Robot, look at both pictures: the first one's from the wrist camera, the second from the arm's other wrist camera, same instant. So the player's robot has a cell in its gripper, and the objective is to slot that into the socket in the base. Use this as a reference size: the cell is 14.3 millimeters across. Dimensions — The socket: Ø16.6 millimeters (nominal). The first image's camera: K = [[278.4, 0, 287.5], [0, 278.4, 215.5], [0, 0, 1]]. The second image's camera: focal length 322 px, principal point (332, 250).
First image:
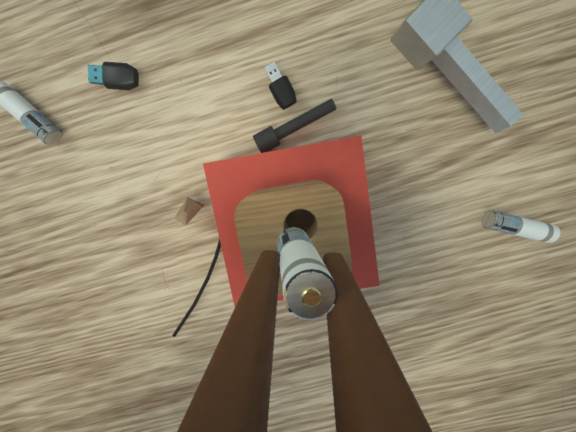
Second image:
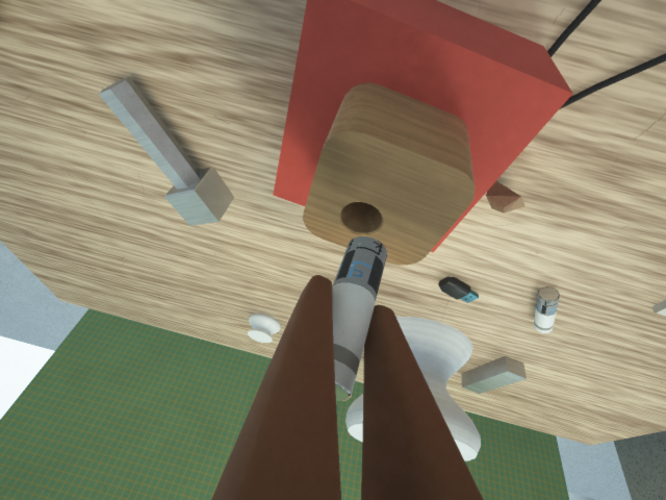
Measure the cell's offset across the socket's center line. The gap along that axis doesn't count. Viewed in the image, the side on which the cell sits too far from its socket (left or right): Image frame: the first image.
Left

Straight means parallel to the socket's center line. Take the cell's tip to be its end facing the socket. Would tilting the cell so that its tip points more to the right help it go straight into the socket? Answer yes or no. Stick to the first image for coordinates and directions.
yes

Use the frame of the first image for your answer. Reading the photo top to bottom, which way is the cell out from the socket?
Toward the bottom
